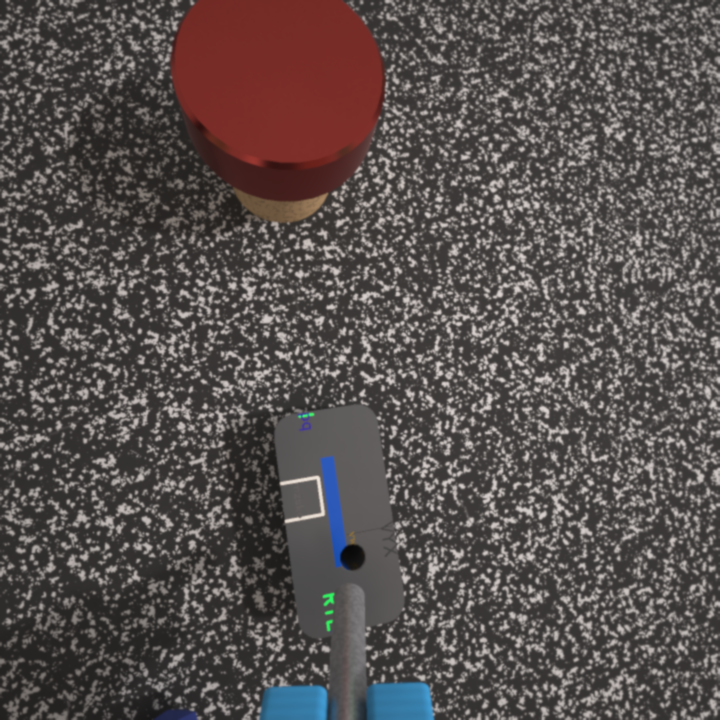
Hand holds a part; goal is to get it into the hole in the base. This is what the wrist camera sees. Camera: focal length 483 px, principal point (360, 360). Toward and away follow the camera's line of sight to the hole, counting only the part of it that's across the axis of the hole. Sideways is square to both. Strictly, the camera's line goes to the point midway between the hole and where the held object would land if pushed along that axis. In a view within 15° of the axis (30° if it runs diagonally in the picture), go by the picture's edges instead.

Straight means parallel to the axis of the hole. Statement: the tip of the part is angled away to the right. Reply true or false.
true
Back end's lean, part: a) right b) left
b
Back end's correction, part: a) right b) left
a
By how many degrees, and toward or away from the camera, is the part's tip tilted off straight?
20 degrees, toward the camera.
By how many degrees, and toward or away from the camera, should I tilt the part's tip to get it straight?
20 degrees, away from the camera.
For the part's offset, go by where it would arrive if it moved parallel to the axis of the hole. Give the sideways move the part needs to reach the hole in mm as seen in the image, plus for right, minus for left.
+3.7 mm
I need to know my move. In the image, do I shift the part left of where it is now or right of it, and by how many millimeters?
Right of it, 3.7 mm
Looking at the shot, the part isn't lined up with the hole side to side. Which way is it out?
Left
